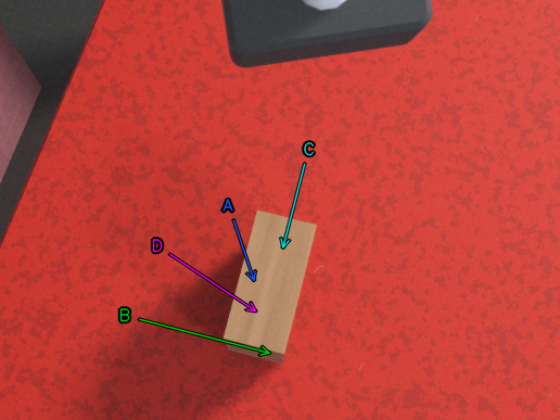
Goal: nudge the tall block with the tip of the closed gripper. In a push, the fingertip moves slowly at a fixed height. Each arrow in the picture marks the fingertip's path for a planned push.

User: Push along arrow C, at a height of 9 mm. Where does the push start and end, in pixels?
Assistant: From (304, 163) to (283, 247)

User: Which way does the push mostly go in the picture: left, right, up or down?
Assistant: down

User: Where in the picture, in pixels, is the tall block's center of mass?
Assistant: (270, 290)

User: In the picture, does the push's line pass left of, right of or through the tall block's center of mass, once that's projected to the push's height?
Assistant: Through it

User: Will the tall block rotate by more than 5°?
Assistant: No.
